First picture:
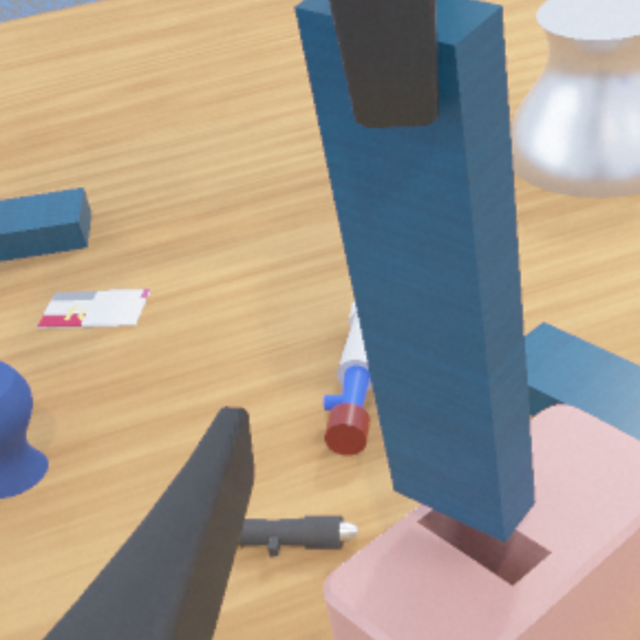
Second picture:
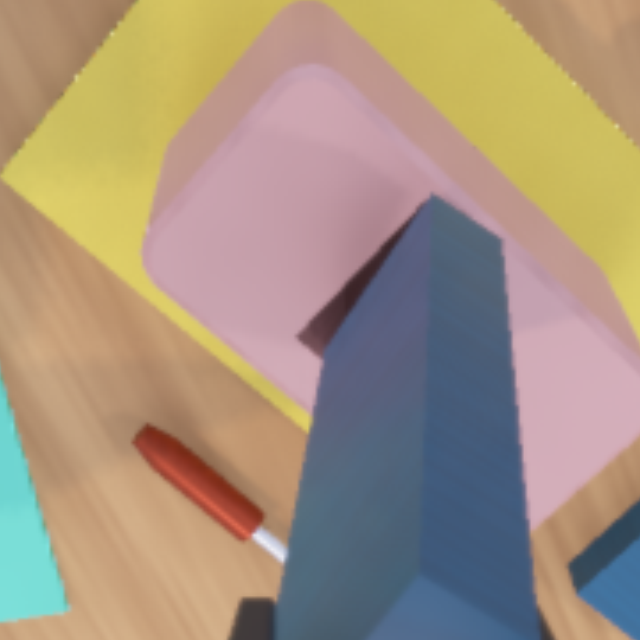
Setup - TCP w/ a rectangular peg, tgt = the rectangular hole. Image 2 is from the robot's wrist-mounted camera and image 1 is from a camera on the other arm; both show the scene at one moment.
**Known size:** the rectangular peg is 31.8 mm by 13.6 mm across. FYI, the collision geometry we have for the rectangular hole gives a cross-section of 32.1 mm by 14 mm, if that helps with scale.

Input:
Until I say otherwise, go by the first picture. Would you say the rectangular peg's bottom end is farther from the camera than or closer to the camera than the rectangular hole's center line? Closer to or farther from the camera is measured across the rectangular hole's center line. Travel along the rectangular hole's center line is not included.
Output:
Farther
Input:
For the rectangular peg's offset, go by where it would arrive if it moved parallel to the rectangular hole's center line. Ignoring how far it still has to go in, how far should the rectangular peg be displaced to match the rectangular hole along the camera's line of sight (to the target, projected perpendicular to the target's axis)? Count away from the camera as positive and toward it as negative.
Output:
-3 mm
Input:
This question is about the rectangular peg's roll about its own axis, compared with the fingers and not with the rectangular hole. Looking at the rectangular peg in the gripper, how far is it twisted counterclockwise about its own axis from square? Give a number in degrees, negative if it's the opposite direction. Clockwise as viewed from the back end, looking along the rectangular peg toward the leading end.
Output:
-31
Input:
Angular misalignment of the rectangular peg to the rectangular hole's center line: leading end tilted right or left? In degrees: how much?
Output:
1° right
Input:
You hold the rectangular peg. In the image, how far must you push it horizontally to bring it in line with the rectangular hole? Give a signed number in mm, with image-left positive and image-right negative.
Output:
-4 mm
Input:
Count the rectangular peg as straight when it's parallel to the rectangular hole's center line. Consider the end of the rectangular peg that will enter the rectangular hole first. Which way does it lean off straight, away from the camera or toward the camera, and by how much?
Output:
Away from the camera, 5°
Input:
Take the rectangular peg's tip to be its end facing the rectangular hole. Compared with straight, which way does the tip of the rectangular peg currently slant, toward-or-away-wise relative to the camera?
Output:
Away from the camera
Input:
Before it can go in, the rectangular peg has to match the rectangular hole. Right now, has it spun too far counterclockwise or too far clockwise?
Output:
counterclockwise
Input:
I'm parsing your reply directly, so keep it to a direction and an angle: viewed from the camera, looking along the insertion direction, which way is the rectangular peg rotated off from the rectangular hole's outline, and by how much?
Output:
counterclockwise 10°
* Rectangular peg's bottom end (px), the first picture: [463, 497]
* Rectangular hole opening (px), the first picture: [483, 536]
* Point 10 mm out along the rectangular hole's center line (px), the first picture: [480, 507]
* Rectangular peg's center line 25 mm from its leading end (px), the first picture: [453, 424]
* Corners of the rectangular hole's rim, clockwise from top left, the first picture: [416, 521], [455, 491], [552, 552], [512, 586]
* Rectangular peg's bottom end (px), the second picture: [410, 296]
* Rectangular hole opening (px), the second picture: [387, 296]
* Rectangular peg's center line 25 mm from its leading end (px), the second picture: [407, 352]
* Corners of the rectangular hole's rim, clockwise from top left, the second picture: [424, 200], [483, 255], [352, 386], [294, 337]
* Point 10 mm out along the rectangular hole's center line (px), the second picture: [390, 318]
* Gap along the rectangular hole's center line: 11 mm
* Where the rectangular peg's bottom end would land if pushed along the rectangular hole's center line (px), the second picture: [406, 274]
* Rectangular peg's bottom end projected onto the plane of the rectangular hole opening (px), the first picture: [466, 527]
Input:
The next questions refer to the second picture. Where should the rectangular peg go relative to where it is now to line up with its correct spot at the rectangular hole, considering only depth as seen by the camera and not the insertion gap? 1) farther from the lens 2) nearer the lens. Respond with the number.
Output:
1
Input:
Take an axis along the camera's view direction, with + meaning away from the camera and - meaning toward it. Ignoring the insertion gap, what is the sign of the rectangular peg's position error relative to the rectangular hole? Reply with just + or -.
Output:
-
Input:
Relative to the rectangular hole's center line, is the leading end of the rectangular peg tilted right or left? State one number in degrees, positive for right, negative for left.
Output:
5
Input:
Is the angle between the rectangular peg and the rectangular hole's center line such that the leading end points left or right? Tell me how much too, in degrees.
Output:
5° right
